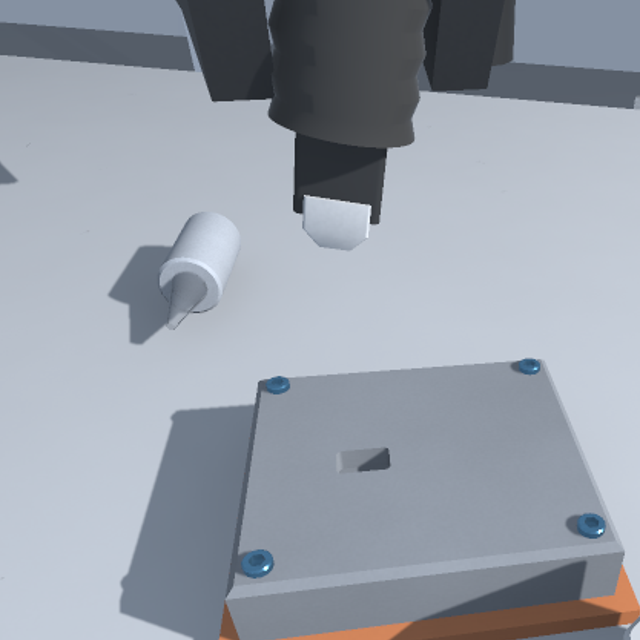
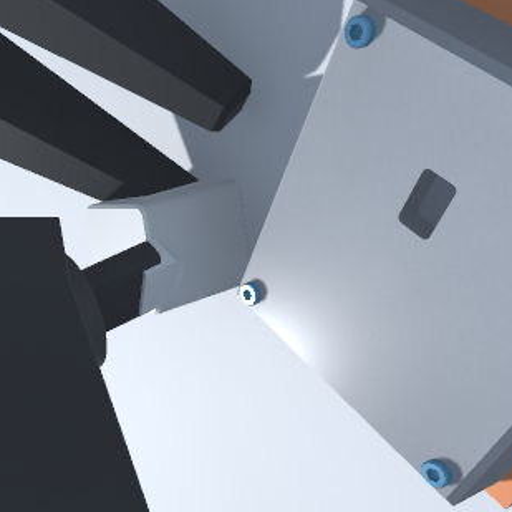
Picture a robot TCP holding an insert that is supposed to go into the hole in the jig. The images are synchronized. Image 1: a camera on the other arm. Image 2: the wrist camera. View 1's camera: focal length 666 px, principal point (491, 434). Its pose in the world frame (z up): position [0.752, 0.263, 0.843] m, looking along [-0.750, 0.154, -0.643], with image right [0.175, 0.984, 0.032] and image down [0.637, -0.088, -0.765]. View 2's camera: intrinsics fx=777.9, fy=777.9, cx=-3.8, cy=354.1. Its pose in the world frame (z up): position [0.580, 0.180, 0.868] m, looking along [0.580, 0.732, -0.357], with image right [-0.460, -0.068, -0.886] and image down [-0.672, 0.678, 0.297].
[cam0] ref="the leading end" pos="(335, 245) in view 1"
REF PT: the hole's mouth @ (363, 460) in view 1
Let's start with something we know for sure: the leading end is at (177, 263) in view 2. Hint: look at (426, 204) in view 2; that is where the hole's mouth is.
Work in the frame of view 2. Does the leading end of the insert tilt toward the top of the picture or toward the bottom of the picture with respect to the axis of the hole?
Up
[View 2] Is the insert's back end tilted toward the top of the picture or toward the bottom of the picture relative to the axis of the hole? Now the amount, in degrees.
7 degrees down
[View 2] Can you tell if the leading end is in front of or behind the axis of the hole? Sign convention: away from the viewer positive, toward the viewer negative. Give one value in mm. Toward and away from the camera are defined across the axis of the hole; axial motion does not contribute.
2.9
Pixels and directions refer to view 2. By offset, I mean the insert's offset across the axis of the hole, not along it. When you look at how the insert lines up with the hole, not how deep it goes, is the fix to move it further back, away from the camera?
No
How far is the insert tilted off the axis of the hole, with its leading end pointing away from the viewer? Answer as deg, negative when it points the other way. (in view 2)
-8
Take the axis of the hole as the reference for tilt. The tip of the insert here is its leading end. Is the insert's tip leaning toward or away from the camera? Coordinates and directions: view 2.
It's leaning toward the camera.
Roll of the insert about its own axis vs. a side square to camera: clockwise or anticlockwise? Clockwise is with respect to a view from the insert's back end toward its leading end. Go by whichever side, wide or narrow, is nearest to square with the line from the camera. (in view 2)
Anticlockwise
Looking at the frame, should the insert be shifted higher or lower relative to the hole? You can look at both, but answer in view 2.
Lower
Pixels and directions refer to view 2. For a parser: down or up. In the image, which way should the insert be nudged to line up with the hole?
down
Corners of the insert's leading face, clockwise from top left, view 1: (319, 239), (351, 243), (350, 251), (318, 246)
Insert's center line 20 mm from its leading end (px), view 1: (343, 114)
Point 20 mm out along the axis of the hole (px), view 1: (353, 384)
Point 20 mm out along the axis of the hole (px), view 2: (343, 232)
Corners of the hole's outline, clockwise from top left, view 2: (425, 166), (458, 188), (426, 242), (396, 219)
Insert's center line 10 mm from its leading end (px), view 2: (123, 288)
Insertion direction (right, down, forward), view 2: [0.89, -0.30, 0.36]
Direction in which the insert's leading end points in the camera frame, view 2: [0.88, -0.41, 0.22]
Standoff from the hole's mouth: 51.1 mm
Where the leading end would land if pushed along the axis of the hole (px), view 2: (406, 190)
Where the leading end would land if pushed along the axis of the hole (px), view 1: (363, 474)
